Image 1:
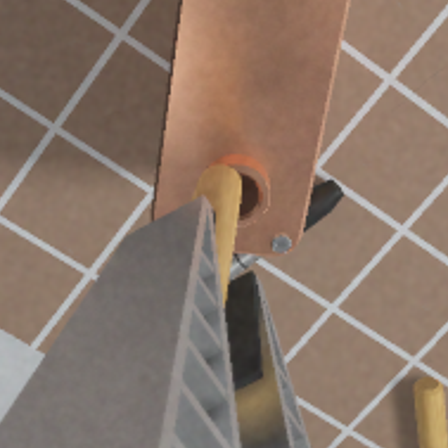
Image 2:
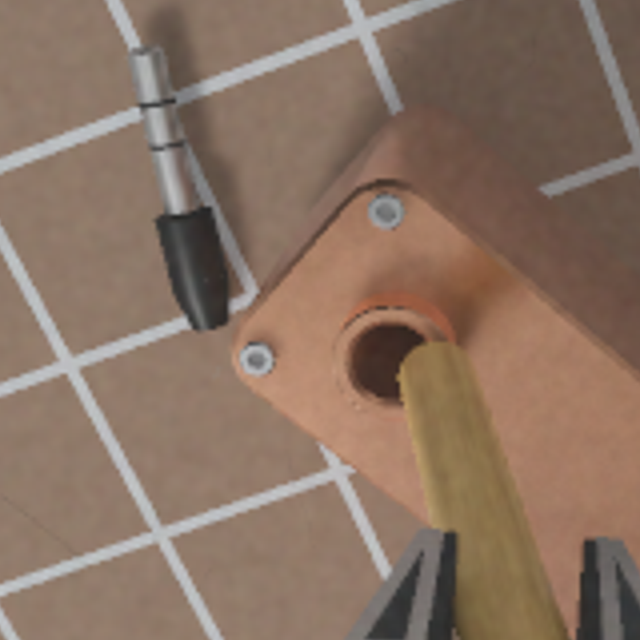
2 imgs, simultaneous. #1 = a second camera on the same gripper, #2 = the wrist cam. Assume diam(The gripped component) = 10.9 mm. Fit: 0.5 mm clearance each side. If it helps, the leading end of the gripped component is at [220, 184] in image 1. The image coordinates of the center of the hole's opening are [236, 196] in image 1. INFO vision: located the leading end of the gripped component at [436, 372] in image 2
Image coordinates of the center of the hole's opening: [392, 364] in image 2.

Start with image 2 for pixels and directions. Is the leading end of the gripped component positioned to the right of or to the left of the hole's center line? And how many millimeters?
Right, 6.3 mm

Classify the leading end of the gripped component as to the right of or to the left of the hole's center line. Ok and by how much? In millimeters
Right, 6.3 mm

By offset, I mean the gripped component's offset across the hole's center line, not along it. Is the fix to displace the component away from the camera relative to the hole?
Yes

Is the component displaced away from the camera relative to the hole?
No

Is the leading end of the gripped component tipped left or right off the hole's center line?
Left

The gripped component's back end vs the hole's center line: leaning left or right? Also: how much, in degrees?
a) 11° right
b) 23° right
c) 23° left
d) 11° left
a
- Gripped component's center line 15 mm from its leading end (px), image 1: [216, 200]
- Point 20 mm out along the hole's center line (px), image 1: [237, 232]
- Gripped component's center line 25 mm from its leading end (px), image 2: [457, 447]
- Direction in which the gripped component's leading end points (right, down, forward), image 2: [-0.21, -0.42, 0.88]
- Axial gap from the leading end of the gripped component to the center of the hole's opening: 4.5 mm
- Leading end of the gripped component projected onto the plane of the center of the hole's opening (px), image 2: [438, 362]
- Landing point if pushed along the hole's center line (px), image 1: [220, 177]

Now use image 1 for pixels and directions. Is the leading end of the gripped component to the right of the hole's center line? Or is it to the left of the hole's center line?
Left

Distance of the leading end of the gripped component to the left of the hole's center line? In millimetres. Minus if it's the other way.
3.8

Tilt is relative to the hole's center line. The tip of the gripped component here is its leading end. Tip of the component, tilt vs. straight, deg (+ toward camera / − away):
-10°

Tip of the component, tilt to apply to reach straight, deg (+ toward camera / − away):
10°
